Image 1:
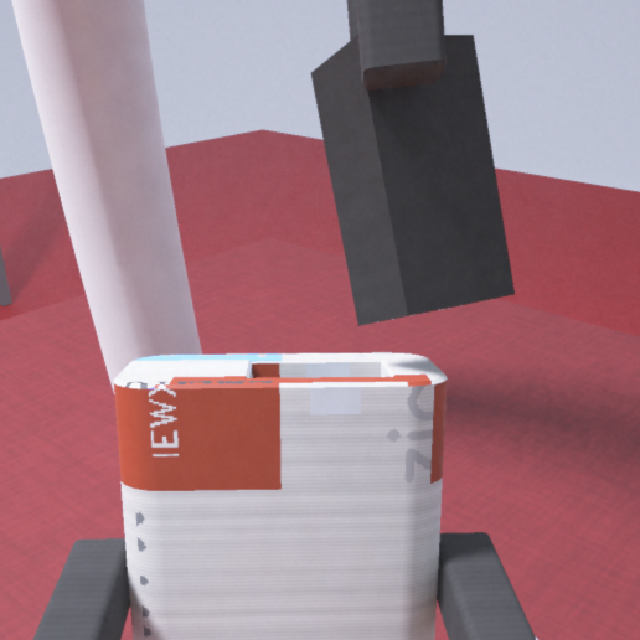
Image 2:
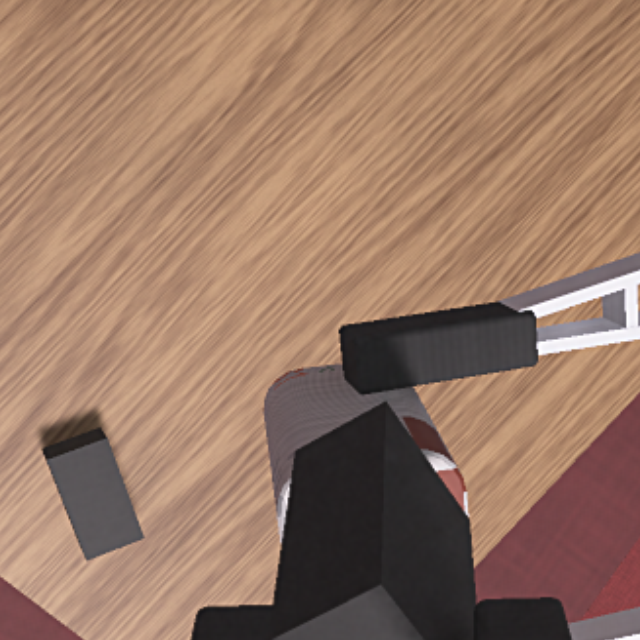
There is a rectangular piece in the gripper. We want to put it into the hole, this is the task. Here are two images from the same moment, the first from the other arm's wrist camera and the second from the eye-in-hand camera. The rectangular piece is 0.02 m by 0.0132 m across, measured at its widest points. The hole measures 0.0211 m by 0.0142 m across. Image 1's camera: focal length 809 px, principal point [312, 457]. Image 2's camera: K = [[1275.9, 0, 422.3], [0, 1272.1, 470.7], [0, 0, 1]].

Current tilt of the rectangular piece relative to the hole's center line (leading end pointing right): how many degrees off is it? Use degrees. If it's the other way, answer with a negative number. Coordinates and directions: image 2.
+11
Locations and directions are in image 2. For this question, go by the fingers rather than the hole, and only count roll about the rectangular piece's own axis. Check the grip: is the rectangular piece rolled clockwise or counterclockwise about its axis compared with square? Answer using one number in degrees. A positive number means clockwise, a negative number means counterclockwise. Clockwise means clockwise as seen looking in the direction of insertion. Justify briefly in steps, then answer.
Across its leading end, its midline runs from [339, 508] to [429, 461]
Square in the fingers, that would run from [331, 485] to [436, 485]
So it's rolled about 31° counterclockwise
Final answer: -31
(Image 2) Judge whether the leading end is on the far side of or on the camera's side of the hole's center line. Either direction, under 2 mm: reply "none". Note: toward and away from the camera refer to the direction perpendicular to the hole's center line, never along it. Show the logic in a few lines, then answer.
Image 2: leading end at [384, 485], hole at [386, 585]
Image 1: leading end at [435, 310], hole at [318, 367]
Let g be the gap along the axis, d the offset away from image 2's camera, and s the offset to the right in image 2
s ≈ 3.9 mm
In image 2 it looks -12.1 mm out along the axis: 0.43 g + 0.9 d - 0.02 s = -12.1
In image 1 it looks 8.6 mm out along the axis: 0.98 g - 0.05 d - 0.18 s = 8.6
Solving: g = 8.6 mm, d = -17.5 mm
Final answer: camera's side
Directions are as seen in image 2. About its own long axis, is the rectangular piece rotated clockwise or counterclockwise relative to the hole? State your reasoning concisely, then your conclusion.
Across its leading end, its midline runs from [339, 508] to [429, 461]
Matched to the hole, that would run from [331, 488] to [436, 482]
So it's rolled about 28° counterclockwise
Final answer: counterclockwise
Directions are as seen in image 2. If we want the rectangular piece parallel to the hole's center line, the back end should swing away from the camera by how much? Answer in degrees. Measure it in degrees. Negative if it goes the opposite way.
-9
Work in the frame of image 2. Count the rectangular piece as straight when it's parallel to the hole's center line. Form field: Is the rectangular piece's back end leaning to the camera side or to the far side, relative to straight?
The back end leans 9° to the far side.
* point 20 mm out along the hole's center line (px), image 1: [318, 233]
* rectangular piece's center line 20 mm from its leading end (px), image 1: [412, 176]
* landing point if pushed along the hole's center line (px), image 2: [375, 463]
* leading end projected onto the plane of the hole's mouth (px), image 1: [433, 366]
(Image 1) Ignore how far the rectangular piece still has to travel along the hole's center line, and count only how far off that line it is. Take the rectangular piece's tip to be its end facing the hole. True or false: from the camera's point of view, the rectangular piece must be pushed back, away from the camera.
False
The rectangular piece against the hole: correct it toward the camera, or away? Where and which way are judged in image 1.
toward the camera
